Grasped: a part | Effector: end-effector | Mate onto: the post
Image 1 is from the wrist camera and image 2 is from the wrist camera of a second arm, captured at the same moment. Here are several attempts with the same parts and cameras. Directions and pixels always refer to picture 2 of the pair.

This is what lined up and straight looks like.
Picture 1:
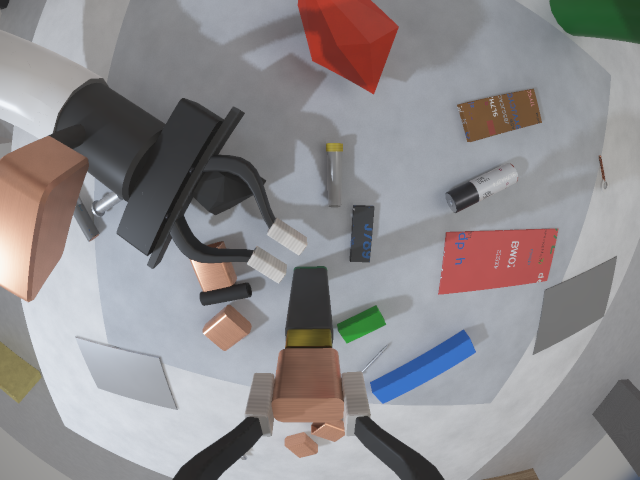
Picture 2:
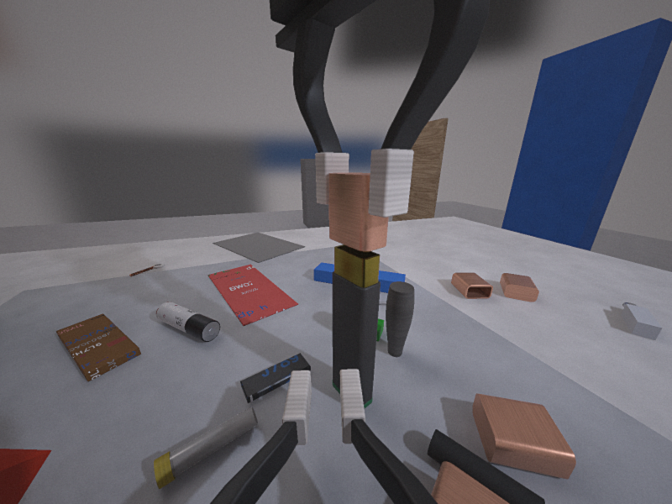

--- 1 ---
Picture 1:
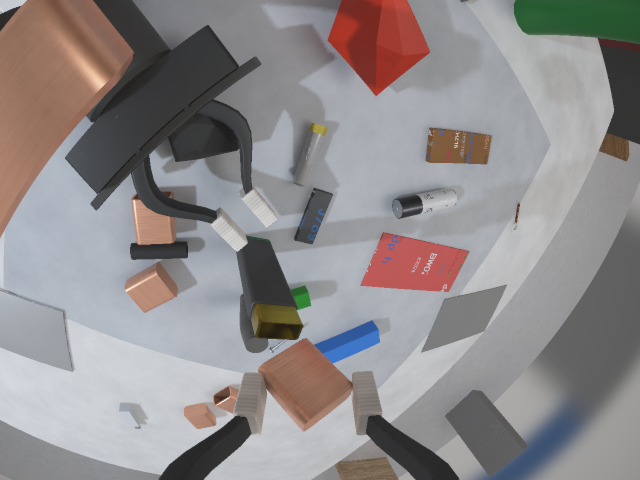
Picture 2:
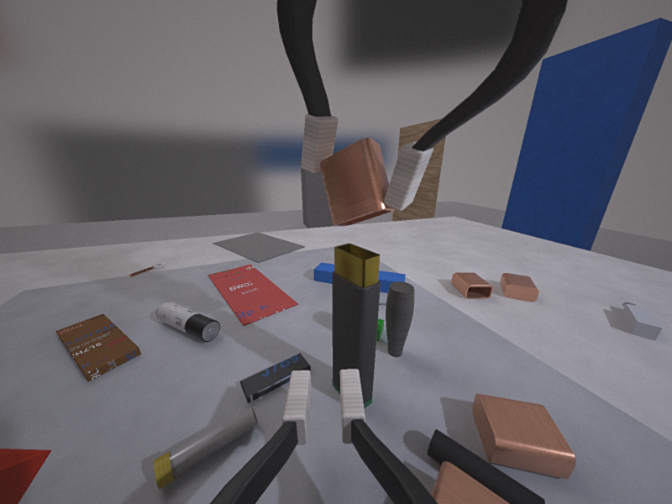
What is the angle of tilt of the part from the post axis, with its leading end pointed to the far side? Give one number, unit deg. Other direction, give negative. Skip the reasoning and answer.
-21
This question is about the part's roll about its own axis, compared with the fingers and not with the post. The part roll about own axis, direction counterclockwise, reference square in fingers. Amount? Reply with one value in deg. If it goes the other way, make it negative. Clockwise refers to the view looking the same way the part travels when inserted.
-9
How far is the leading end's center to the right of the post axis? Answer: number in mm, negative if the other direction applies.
3
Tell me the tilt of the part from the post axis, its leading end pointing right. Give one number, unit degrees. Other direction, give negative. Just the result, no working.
15
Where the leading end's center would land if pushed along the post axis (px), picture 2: (362, 249)
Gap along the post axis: 17 mm

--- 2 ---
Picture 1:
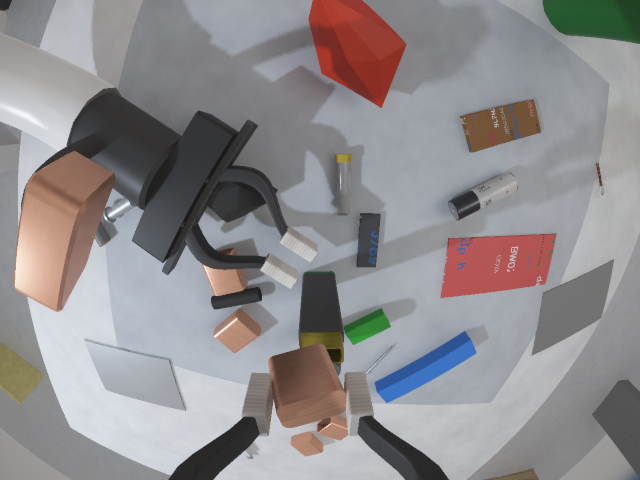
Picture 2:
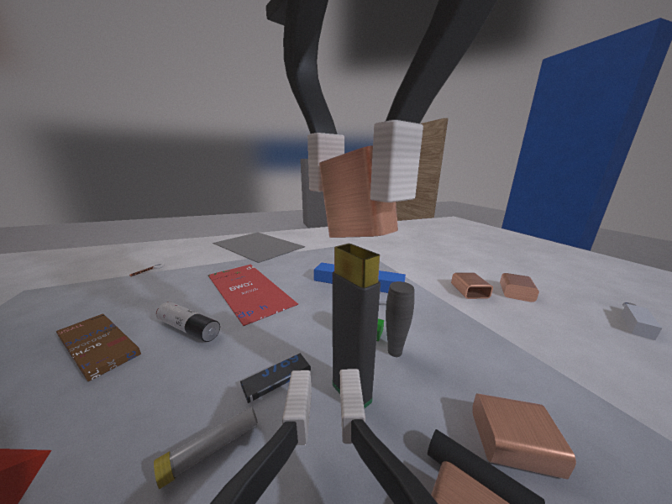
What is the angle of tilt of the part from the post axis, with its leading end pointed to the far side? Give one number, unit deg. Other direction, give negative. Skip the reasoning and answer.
-10
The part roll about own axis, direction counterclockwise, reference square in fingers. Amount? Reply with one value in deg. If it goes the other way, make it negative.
10
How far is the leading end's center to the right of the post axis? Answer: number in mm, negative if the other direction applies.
3
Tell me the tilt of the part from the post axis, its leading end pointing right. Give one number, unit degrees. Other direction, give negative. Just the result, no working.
9
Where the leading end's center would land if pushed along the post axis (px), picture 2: (361, 261)
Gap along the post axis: 13 mm

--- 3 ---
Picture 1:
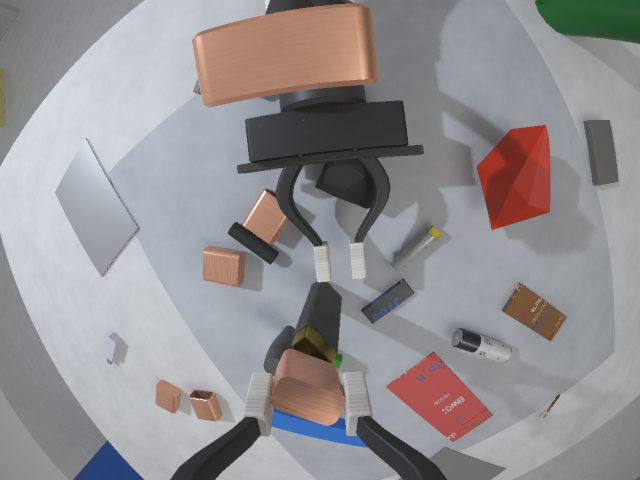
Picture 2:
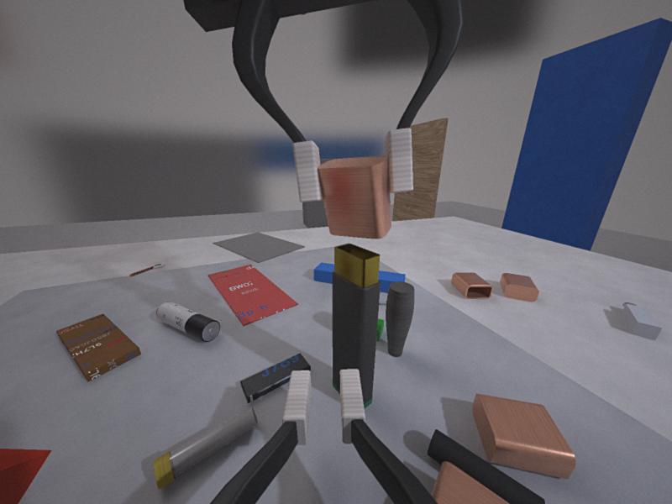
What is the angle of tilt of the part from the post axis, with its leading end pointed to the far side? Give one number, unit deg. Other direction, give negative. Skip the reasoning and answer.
12
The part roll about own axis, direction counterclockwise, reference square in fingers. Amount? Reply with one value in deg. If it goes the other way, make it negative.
-24
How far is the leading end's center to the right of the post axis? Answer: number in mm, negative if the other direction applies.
2
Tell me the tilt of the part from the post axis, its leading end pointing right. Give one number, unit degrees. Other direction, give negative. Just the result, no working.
8
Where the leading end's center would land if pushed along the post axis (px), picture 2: (359, 249)
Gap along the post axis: 11 mm

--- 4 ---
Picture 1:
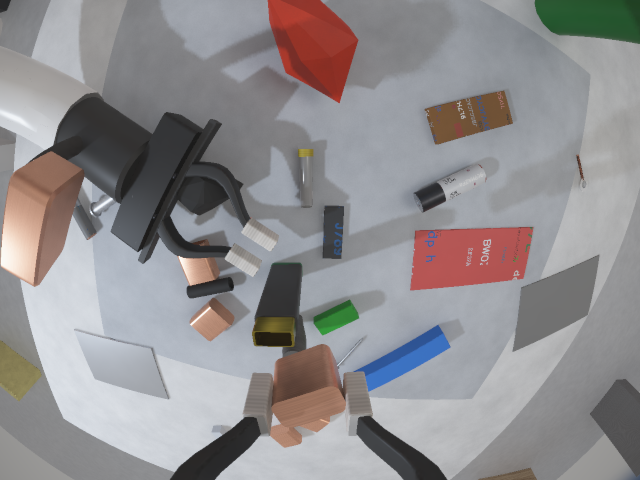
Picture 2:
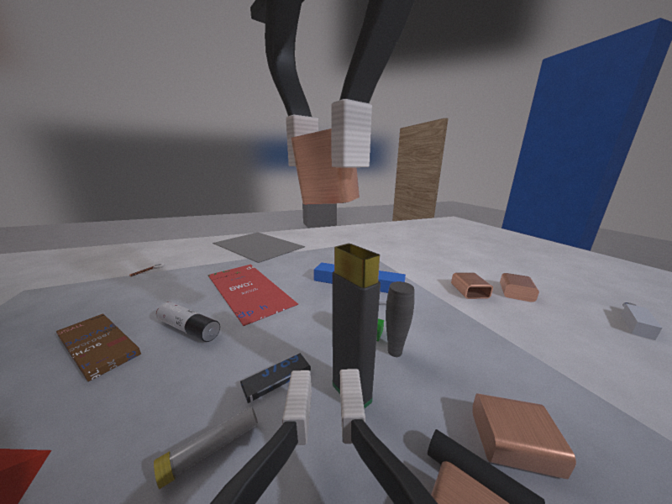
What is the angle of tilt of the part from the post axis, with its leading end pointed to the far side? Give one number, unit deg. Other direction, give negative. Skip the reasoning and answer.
1
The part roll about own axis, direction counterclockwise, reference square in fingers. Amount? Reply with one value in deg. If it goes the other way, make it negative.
21
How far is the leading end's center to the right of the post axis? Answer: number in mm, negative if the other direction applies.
-14
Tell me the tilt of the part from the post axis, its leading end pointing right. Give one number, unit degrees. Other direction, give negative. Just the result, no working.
8
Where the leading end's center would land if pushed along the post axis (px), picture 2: (330, 242)
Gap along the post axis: 24 mm
